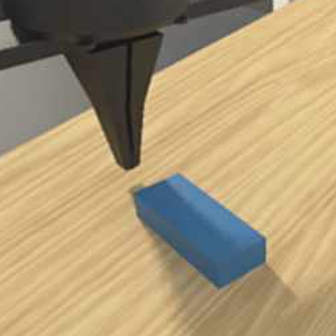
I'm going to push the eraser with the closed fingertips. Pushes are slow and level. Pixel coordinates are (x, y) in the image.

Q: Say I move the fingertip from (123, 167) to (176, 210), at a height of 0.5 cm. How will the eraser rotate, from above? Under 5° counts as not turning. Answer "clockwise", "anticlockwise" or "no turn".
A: no turn
